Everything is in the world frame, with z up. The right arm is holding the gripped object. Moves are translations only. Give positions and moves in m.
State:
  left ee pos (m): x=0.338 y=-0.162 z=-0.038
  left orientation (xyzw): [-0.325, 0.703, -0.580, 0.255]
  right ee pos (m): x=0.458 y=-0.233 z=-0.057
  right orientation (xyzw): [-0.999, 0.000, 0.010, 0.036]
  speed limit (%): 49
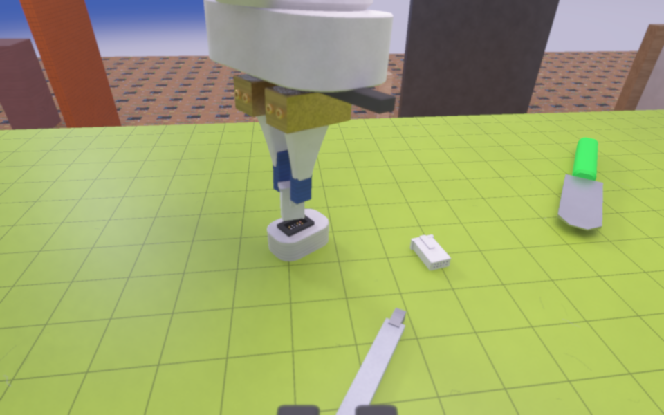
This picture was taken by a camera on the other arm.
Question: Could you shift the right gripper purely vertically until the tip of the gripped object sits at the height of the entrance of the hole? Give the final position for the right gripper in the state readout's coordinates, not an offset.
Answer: x=0.458 y=-0.233 z=-0.063

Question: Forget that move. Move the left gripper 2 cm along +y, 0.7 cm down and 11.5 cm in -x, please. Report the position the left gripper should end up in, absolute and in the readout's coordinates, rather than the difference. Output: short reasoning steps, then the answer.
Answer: Now at x=0.338 y=-0.162 z=-0.038
Move by x=-0.115 y=0.020 z=-0.007
x: 0.338 - 0.115 = 0.223
y: -0.162 + 0.020 = -0.142
z: -0.038 - 0.007 = -0.045
Answer: x=0.223 y=-0.142 z=-0.045
